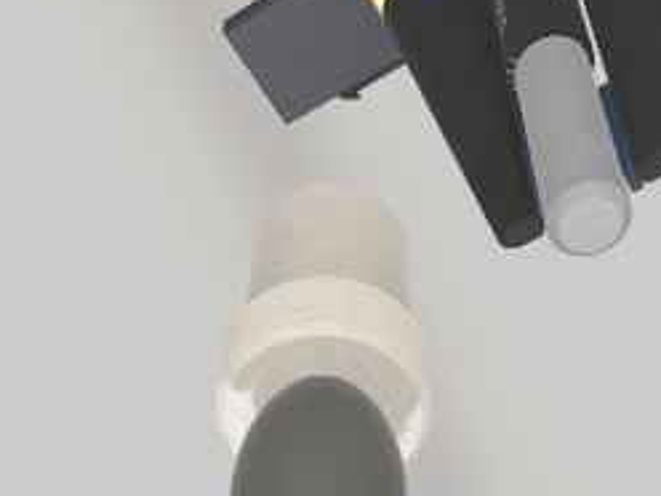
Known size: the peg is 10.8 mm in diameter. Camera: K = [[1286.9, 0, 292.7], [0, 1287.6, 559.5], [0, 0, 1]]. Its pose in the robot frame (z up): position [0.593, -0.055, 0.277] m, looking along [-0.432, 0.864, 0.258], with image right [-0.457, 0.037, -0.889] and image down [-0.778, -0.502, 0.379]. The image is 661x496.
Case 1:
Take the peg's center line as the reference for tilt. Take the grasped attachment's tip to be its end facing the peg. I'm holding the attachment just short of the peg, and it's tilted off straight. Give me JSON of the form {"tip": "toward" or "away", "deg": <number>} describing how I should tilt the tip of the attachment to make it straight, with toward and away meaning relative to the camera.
{"tip": "toward", "deg": 3}
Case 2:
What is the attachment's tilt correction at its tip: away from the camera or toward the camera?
The tip needs 3° toward the camera.
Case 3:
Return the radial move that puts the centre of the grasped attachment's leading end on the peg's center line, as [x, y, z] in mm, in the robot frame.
[-15.4, 0.7, -28.7]
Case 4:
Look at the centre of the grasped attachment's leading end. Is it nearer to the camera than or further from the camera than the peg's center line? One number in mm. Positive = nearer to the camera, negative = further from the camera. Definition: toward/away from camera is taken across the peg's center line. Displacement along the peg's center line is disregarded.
6.9
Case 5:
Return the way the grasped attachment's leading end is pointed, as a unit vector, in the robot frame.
[0.21, 0.97, -0.12]
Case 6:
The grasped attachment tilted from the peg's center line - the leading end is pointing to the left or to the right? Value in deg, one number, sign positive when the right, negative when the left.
1
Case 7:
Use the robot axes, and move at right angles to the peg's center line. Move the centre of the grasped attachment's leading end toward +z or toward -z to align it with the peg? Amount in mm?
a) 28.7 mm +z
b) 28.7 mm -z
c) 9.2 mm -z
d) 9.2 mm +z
b
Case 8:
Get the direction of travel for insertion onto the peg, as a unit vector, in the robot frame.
[0.27, 0.96, -0.12]
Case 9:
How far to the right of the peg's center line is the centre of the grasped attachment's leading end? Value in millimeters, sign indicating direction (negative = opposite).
-31.8
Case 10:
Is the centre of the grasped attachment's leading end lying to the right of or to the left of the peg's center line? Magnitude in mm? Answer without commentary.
31.8 mm left
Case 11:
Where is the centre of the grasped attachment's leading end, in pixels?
x=330, y=252
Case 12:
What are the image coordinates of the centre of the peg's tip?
x=590, y=225
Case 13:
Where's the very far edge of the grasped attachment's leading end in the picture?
x=344, y=316
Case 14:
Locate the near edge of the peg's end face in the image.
x=589, y=197
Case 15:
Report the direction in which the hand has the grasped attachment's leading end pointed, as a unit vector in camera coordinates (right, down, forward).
[0.05, -0.69, 0.72]
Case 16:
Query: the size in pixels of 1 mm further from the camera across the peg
6.8
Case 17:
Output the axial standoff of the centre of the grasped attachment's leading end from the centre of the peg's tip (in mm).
7.1
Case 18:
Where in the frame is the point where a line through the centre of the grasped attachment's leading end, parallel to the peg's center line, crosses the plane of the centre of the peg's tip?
x=330, y=220
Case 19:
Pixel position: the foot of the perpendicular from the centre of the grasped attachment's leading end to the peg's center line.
x=598, y=257
